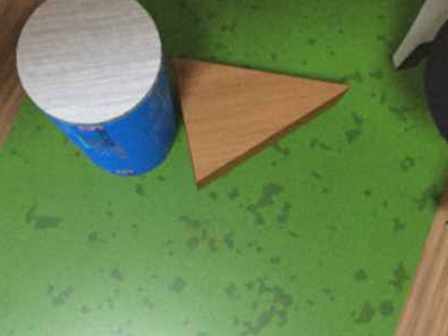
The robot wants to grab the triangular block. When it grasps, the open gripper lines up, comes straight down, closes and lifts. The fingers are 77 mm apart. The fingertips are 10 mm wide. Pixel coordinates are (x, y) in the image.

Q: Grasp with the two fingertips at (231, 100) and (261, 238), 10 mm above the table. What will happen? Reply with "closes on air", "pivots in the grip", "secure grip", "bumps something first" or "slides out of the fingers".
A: bumps something first
